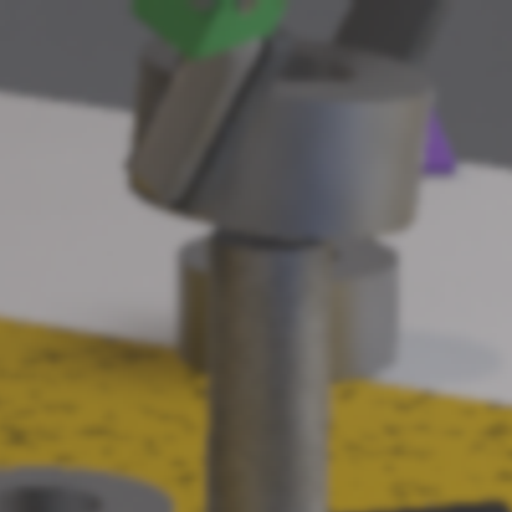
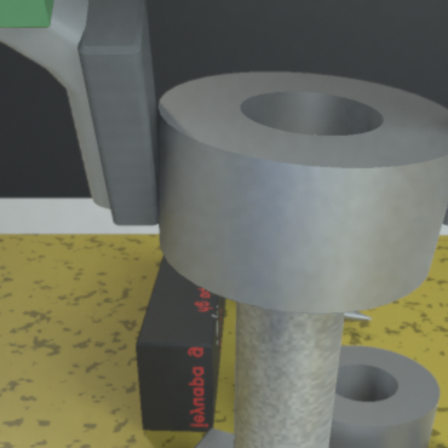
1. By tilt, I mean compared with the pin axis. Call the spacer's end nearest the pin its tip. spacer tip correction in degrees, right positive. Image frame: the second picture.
4
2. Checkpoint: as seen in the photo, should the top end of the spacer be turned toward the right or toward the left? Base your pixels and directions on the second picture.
left
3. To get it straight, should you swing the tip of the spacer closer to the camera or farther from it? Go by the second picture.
closer
